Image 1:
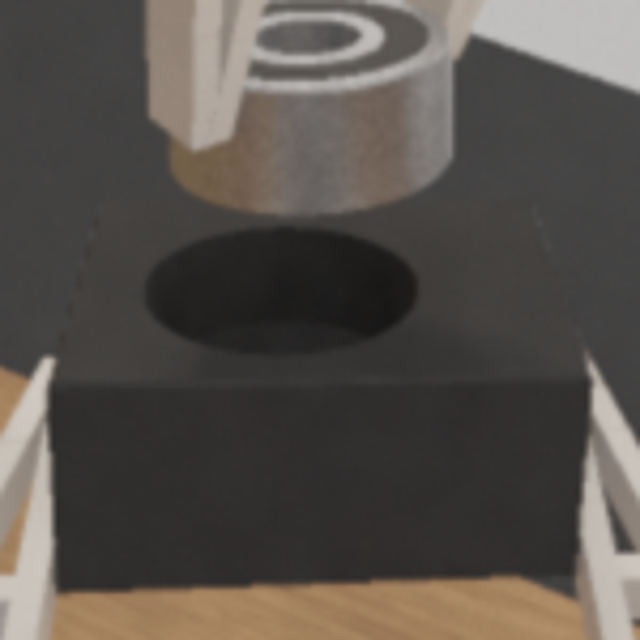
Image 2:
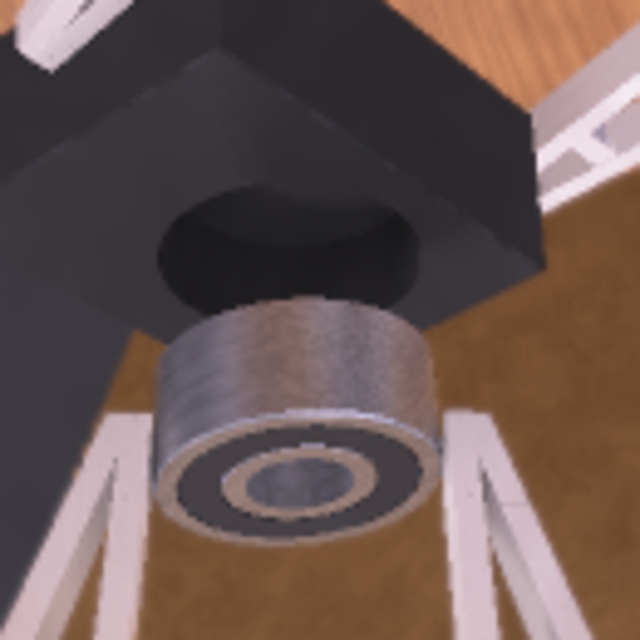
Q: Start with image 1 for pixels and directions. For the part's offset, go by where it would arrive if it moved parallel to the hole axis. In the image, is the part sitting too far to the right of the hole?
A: Yes

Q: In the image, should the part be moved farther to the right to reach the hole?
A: No

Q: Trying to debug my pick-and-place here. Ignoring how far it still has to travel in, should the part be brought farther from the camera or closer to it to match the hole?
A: Farther

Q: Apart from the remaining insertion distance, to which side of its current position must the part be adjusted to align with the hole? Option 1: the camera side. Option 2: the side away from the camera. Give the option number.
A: 2

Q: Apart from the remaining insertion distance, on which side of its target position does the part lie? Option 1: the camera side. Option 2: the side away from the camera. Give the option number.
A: 1

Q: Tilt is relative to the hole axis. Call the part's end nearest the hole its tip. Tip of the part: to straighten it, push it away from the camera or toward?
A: Toward

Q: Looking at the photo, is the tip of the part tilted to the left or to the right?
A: To the right.

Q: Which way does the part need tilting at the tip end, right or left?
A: Left
